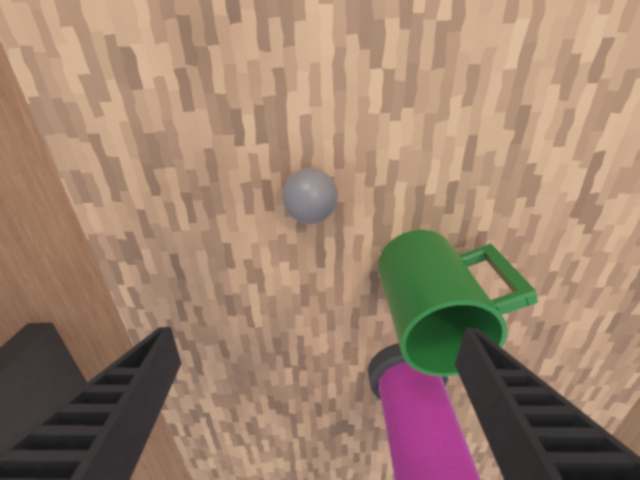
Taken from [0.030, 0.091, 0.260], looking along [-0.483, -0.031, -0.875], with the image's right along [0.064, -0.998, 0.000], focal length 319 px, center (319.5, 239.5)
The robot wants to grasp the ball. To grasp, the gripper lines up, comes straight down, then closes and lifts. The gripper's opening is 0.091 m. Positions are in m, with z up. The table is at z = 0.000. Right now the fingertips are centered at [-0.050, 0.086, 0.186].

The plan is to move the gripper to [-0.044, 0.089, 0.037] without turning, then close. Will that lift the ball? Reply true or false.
false
